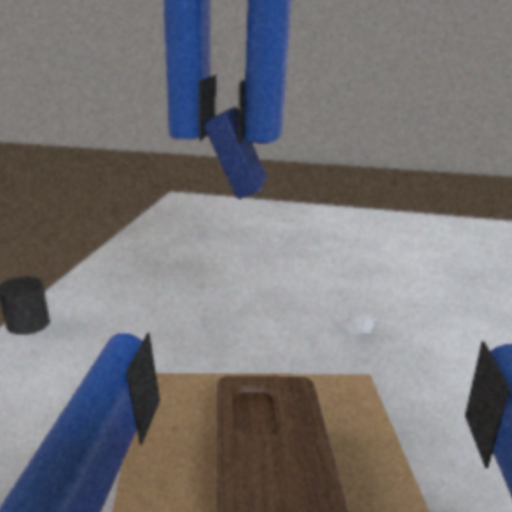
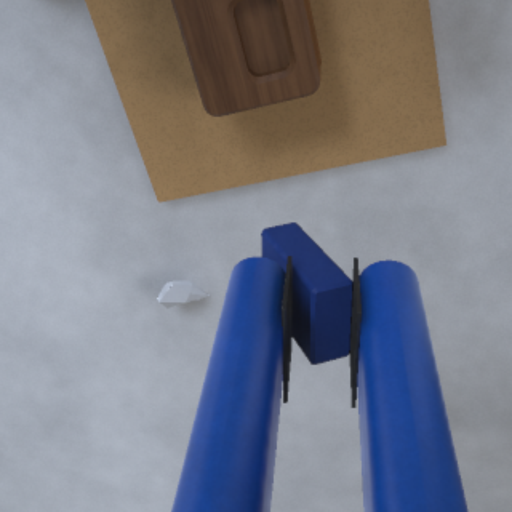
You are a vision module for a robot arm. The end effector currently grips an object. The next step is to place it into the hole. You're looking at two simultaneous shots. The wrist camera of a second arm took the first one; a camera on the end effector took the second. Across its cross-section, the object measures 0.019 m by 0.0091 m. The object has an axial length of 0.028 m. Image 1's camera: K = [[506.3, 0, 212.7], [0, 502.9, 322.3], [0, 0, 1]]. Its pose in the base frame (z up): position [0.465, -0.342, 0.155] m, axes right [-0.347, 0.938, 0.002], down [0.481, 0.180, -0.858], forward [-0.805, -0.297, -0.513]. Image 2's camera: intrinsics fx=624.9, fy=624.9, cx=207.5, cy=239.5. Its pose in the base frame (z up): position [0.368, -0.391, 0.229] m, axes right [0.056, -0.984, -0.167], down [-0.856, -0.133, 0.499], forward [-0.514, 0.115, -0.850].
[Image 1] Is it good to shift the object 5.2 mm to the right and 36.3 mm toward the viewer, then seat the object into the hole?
No. Tilt the object's back end 26° to the right and 3° toward the viewer, pivoting on its leading end. Roll it 12° anticlockwise, as seen from its back end. Then make that move, and slide it straight in.
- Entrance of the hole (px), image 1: x=256, y=408
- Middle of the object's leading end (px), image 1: x=253, y=188
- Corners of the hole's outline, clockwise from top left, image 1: x=236, y=388, x=272, y=388, x=278, y=431, x=238, y=431
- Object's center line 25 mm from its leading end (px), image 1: x=223, y=122
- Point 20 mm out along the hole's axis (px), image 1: x=258, y=365
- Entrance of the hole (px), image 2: x=261, y=38
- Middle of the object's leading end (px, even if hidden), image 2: x=279, y=259
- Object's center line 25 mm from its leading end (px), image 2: x=326, y=318
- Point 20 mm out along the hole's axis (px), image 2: x=254, y=54
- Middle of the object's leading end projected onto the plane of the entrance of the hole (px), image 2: x=294, y=145
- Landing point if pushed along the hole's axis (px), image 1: x=245, y=353
